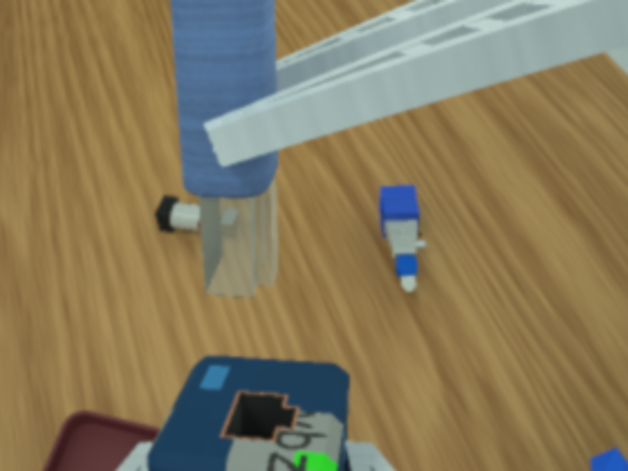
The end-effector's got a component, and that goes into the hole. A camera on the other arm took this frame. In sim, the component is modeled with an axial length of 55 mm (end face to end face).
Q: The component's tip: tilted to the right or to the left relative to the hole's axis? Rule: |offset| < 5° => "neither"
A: neither
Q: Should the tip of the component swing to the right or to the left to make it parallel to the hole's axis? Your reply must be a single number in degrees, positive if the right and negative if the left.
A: -1
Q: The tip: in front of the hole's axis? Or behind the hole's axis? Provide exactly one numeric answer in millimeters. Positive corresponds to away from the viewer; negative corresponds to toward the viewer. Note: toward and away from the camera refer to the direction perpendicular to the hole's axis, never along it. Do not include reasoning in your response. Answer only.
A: 5
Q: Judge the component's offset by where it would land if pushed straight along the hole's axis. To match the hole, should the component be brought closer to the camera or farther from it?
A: Closer
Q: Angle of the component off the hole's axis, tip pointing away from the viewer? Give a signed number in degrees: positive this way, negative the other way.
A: 7
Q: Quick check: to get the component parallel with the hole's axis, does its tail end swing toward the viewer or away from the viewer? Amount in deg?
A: Away, 7°
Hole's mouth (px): (255, 415)
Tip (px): (237, 276)
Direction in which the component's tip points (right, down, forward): [0.03, 0.91, 0.41]
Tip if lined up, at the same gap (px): (252, 290)
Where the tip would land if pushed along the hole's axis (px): (241, 398)
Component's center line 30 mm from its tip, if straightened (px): (231, 63)
